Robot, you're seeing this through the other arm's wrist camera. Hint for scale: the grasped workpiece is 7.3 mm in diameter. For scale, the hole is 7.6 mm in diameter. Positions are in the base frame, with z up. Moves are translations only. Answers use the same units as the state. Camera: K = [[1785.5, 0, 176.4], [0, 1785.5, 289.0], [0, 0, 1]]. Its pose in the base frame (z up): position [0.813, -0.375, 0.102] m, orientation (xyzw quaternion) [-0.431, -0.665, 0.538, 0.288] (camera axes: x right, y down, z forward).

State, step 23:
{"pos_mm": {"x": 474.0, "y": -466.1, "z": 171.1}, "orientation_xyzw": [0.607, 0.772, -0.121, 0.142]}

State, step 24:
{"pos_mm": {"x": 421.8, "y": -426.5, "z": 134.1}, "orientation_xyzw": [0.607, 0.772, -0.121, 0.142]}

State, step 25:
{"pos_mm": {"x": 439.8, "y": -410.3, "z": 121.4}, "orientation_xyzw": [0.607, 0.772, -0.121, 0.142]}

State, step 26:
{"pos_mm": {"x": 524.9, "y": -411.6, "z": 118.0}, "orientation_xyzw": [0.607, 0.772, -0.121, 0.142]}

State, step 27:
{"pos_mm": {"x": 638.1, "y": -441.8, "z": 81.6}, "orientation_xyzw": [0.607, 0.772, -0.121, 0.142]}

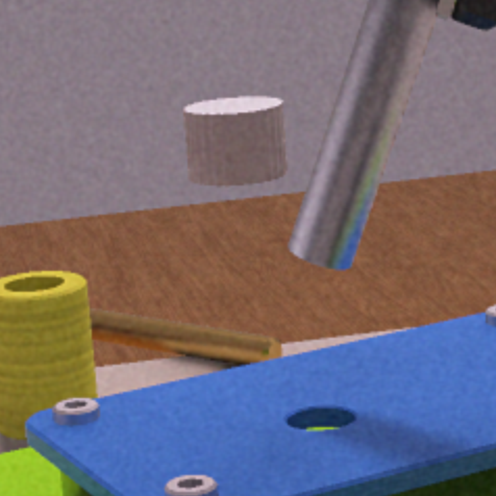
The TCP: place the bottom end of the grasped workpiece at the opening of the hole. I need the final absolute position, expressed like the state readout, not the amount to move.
{"x": 643.9, "y": -440.3, "z": 65.0}

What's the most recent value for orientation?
[0.607, 0.772, -0.121, 0.142]

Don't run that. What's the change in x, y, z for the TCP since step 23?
{"x": 164.1, "y": 24.3, "z": -89.5}

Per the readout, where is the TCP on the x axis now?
638.1 mm

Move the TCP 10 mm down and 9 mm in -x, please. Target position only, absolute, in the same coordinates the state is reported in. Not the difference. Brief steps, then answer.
Now at {"x": 638.1, "y": -441.8, "z": 81.6}
Move by {"x": -9.0, "y": 0.0, "z": -10.0}
x: 638.1 - 9.0 = 629.1
y: -441.8 + 0.0 = -441.8
z: 81.6 - 10.0 = 71.6
Answer: {"x": 629.1, "y": -441.8, "z": 71.6}
